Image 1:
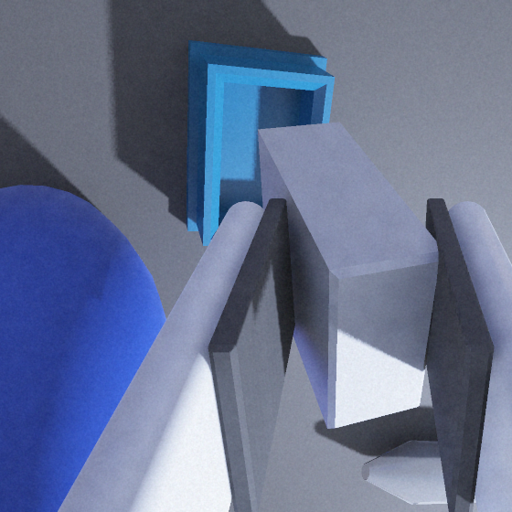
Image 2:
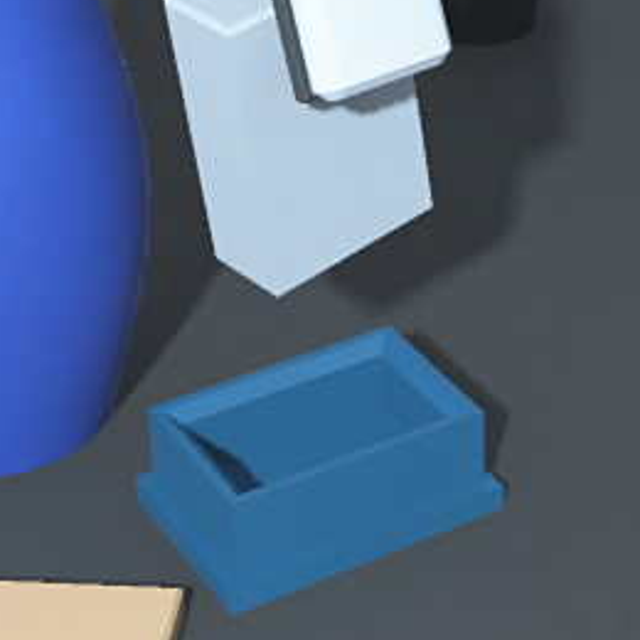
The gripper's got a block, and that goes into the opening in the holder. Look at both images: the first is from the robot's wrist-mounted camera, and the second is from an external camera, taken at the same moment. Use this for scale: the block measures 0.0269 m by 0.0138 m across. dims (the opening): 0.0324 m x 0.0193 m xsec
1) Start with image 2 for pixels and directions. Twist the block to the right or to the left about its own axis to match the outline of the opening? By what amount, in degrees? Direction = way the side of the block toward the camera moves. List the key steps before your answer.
Across its leading end, its midline runs from (252, 279) to (396, 196)
Matched to the opening, that would run from (244, 272) to (404, 201)
So it's rolled about 9° to the right
Answer: 9° left
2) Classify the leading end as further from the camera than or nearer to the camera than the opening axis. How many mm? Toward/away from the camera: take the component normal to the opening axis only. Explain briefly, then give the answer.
Image 2: leading end at (325, 236), opening at (315, 410)
Image 1: leading end at (300, 195), opening at (266, 163)
Let g be the gap along the axis, d the offset away from image 2's camera, and s the offset to the right in image 2
s ≈ 2.5 mm
In image 2 it looks 23.4 mm out along the axis: 0.82 g + 0.58 d = 23.4
In image 1 it looks 7.8 mm out along the axis: 0.37 g - 0.84 d - 0.39 s = 7.8
Solving: g = 27.4 mm, d = 1.6 mm
Answer: 1.6 mm further
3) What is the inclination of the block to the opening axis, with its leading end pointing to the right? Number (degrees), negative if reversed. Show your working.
Leading end at (325, 236)
20 mm back along its center line: (304, 113)
If it were straight, that would be at (320, 107)
The difference has a component of 16.2 px to the left
At about 7.56 px/mm, that's 16.2 / 7.56 = 2.1 mm
Its rear end leans asin(2.1 / 20) = 6° that way, so its leading end points to the right
Answer: 6
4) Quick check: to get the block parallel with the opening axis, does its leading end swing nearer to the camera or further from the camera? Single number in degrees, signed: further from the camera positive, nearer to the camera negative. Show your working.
If it were straight, the block would be seen about 59° from end-on
It's seen about 56° from end-on
Its rear end leans 59 - 56 = 3° nearer to the camera, so its leading end points further from the camera
Answer: -3
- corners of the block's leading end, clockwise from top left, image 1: (262, 131), (333, 125), (331, 249), (270, 258)
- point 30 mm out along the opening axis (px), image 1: (303, 216)
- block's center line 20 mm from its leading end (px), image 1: (332, 257)
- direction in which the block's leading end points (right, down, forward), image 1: [-0.34, -0.57, 0.75]
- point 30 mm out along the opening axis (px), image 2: (306, 227)
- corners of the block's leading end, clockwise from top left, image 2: (225, 261), (369, 180), (424, 212), (279, 296)
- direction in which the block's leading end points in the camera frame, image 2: [0.11, 0.85, 0.51]
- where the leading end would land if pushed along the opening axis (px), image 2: (332, 402)
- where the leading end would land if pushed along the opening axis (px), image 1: (266, 150)
